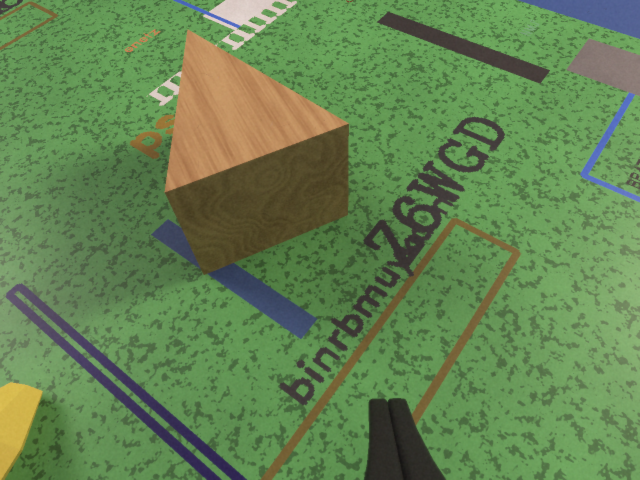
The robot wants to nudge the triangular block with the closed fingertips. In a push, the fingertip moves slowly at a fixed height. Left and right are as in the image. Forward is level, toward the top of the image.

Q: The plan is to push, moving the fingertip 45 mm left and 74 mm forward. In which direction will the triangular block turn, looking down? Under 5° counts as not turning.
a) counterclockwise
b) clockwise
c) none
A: b

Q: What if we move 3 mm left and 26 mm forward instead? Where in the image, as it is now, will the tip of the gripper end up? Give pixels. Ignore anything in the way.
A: (368, 305)

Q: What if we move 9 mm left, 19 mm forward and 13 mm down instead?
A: (344, 351)

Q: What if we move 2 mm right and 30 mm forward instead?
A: (385, 290)
